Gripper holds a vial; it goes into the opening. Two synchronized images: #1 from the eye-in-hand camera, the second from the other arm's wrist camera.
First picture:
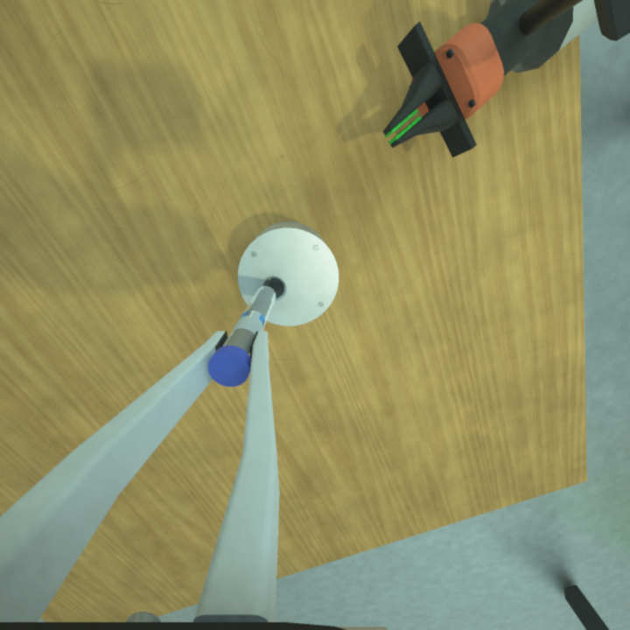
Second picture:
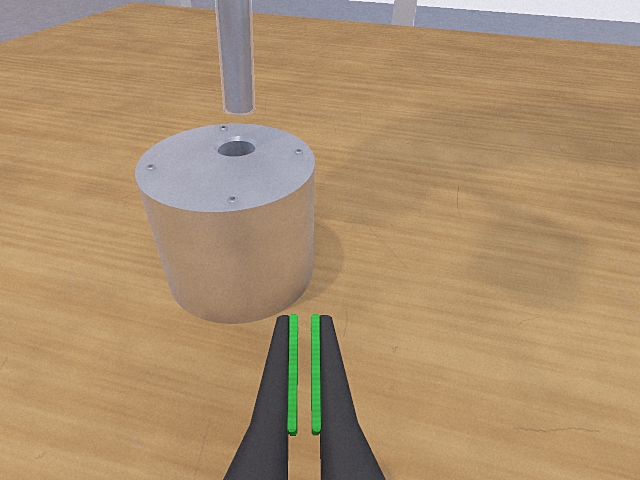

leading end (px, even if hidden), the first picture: (266, 295)
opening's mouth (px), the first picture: (273, 289)
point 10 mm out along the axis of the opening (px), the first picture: (272, 292)
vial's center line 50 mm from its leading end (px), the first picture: (255, 317)
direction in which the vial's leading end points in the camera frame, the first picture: [0.00, -0.37, 0.93]
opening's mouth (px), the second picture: (236, 145)
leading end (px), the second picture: (239, 110)
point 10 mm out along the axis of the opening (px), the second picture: (234, 129)
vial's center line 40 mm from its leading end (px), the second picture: (234, 28)
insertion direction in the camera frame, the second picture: [-0.02, 0.77, 0.64]
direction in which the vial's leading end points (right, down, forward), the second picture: [-0.06, 0.80, 0.60]
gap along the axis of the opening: 18.7 mm
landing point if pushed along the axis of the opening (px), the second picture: (242, 142)
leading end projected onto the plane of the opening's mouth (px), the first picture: (267, 289)
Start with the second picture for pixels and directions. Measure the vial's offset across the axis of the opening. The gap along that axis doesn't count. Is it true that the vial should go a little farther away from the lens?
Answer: No
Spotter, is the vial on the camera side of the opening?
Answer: No
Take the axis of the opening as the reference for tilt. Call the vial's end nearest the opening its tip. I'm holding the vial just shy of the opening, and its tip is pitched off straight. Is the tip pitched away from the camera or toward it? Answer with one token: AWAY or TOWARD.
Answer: TOWARD
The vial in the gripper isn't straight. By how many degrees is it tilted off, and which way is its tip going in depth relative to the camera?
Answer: 3°, tip toward the camera
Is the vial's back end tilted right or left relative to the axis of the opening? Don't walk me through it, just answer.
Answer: right
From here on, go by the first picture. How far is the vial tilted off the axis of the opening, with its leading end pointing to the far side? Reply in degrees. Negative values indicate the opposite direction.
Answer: -1
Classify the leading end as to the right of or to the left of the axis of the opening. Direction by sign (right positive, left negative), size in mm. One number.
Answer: -4.9
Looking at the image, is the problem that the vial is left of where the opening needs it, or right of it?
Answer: It's left of it.
